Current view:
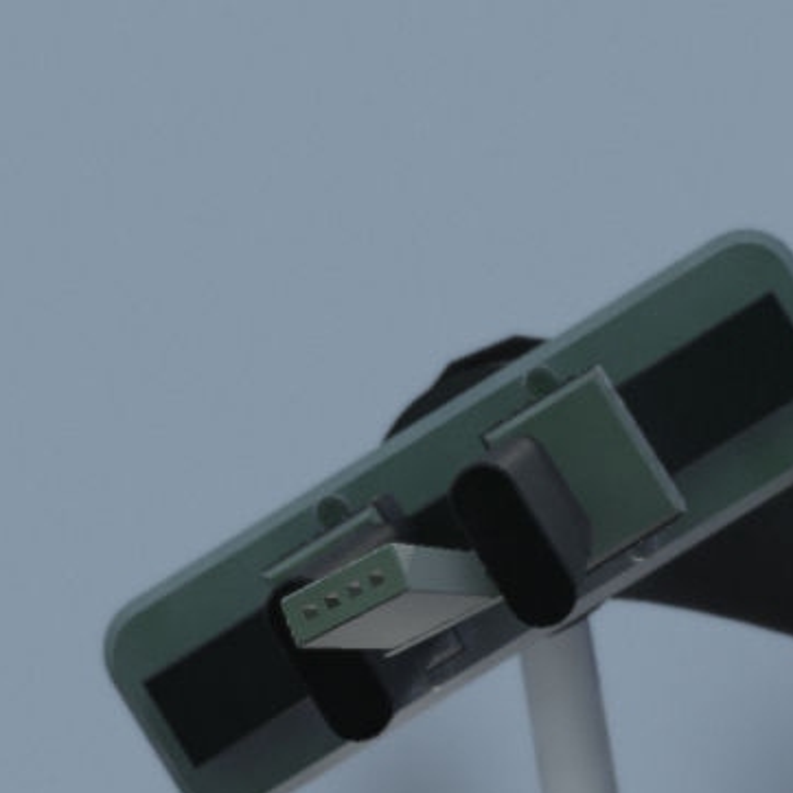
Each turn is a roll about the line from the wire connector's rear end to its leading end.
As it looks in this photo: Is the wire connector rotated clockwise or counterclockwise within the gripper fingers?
clockwise
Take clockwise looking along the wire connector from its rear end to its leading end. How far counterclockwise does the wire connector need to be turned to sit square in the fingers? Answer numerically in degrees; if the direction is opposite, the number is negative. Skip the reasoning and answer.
-8
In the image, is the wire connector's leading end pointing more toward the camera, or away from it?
toward
